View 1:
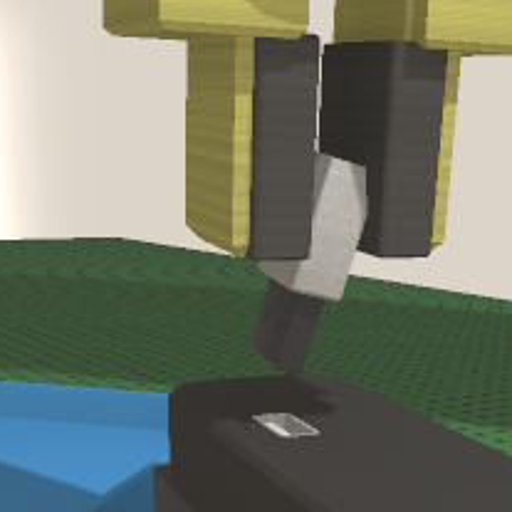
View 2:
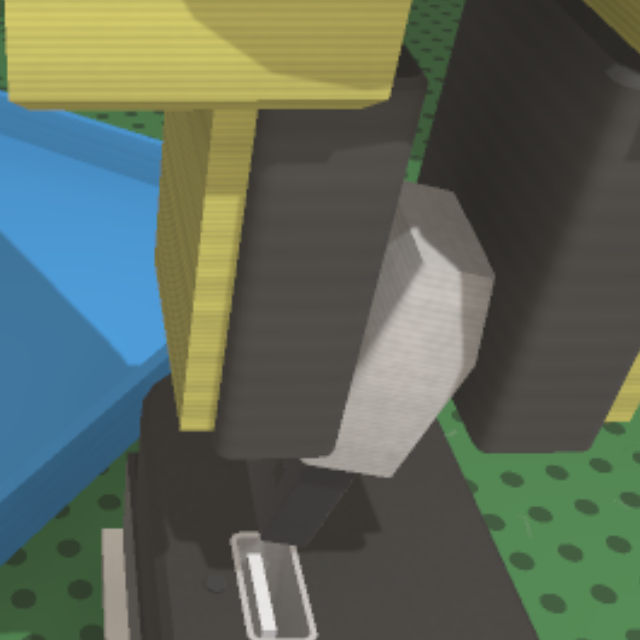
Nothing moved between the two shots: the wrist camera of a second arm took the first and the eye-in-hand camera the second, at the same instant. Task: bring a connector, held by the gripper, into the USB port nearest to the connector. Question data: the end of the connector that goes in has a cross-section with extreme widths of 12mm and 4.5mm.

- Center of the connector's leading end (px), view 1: (274, 360)
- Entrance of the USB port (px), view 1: (285, 424)
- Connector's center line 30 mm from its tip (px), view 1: (333, 165)
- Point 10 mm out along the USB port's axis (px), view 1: (285, 360)
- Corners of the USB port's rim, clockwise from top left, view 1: (254, 416), (285, 414), (316, 433), (284, 436)
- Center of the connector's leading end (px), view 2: (272, 492)
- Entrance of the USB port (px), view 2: (271, 585)
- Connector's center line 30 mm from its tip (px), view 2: (432, 238)
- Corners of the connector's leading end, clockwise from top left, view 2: (241, 440), (284, 447), (306, 549), (259, 542)
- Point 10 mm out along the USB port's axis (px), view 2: (285, 511)
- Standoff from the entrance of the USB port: 9.6 mm
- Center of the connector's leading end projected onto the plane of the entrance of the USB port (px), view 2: (260, 563)
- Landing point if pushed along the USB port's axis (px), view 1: (274, 420)
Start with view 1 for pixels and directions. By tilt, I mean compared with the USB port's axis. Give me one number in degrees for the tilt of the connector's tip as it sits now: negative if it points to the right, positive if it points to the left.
+16°
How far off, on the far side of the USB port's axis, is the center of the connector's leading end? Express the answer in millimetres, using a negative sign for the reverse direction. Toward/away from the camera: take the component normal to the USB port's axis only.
2.4
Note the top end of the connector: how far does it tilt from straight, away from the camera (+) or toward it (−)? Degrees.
-2°
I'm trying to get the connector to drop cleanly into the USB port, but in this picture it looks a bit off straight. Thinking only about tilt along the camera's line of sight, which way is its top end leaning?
Toward the camera
